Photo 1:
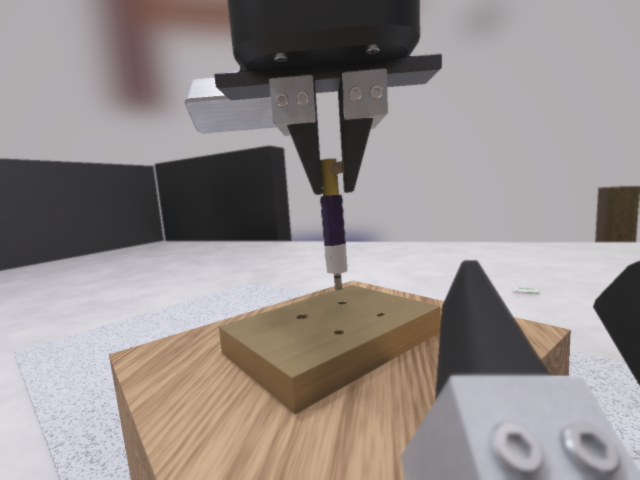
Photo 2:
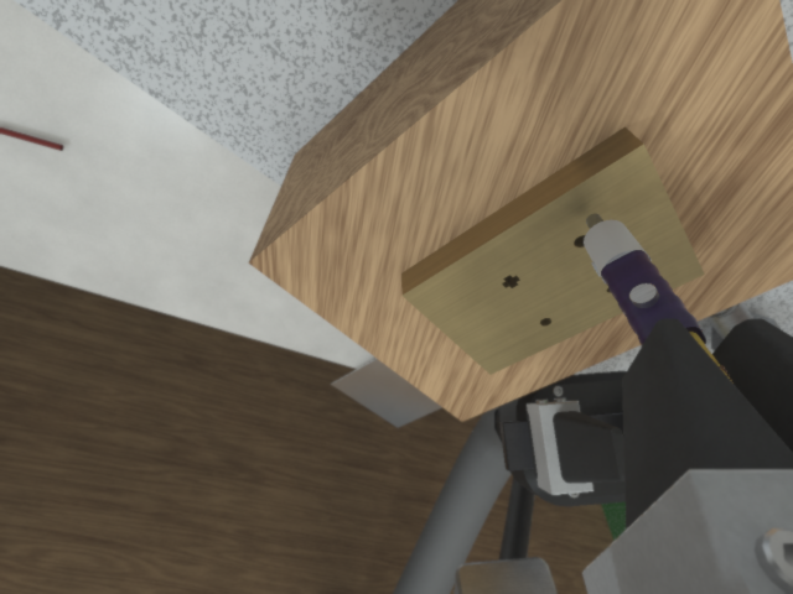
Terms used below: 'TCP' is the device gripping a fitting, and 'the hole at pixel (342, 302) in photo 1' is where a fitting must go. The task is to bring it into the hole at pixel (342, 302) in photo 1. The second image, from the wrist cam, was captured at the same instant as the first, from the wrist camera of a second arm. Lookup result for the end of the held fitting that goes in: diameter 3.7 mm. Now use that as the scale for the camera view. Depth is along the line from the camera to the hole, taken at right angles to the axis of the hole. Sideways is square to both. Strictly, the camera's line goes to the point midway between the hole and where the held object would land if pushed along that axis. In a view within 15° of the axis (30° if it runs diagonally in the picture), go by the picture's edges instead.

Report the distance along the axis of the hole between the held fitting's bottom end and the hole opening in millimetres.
3.5 mm
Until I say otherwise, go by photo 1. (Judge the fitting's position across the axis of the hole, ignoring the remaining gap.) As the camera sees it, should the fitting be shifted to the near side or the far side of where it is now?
the near side
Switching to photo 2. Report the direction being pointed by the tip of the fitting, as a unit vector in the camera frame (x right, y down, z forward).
[0.02, -0.65, 0.76]
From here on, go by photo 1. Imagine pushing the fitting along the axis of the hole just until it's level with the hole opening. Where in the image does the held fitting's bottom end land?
(339, 296)
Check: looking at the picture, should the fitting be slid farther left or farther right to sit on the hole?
Farther right
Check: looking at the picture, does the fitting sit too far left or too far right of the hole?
Too far left
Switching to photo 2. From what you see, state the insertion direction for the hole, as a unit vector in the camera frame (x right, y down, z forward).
[0.00, -0.67, 0.75]
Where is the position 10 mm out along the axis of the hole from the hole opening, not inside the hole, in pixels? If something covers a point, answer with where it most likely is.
(594, 263)
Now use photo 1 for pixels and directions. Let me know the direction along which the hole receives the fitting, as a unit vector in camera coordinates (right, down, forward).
[0.07, 0.99, 0.15]
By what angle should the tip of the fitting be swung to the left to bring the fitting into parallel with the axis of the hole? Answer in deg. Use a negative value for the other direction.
+1
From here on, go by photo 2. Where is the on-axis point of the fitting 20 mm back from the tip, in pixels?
(622, 264)
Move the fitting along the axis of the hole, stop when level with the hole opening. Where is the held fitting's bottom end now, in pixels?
(588, 212)
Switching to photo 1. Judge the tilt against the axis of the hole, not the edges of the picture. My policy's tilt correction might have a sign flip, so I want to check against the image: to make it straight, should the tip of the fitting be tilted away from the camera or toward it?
The tip should be tilted away from the camera.
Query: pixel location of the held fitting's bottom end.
(338, 289)
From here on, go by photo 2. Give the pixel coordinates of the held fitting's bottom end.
(593, 219)
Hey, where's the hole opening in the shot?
(581, 241)
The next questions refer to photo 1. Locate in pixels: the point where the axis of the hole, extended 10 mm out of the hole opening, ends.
(340, 281)
